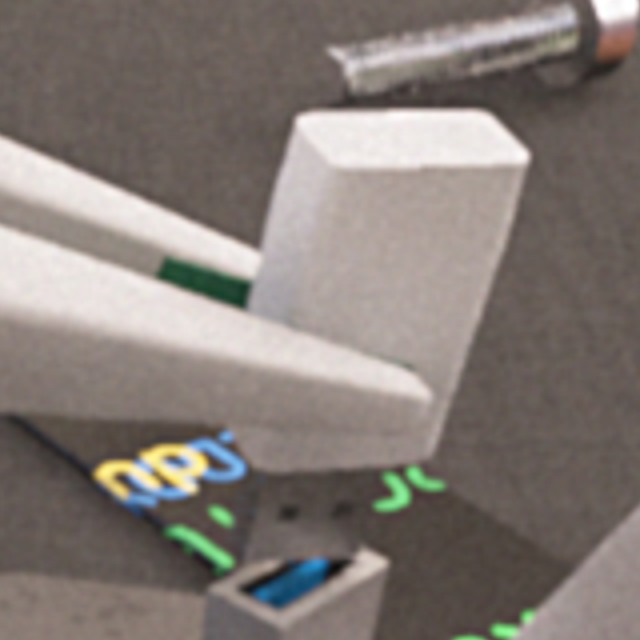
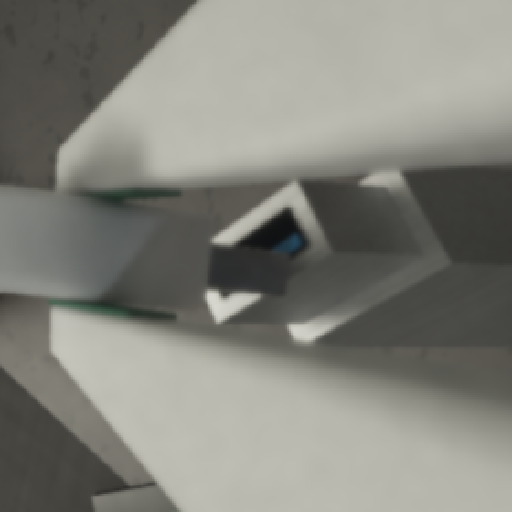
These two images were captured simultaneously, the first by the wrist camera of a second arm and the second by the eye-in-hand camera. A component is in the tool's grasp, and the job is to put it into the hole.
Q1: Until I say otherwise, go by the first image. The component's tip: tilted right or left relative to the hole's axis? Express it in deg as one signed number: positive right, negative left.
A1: -4.7

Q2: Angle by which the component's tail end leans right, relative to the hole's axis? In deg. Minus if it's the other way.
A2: 4.7

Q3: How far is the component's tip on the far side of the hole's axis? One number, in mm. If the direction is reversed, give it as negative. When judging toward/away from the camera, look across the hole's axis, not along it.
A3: 1.7

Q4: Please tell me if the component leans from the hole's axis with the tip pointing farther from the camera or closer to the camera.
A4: farther

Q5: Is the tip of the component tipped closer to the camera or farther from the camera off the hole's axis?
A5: farther

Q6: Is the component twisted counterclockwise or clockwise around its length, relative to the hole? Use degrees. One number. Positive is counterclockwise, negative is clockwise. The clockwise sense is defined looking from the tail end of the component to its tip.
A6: -31.2

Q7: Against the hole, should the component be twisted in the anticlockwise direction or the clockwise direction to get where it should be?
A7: anticlockwise
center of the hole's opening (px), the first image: (299, 575)
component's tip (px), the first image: (292, 547)
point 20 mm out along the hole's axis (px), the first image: (336, 382)
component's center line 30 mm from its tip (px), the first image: (378, 253)
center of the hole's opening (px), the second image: (255, 254)
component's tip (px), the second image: (243, 272)
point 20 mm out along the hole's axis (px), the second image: (105, 248)
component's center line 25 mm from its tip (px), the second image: (43, 247)
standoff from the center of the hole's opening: 1.8 mm
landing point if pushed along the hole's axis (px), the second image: (256, 273)
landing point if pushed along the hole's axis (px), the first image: (289, 564)

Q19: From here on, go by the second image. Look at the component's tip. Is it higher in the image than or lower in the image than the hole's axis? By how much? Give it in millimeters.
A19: lower, 2.0 mm
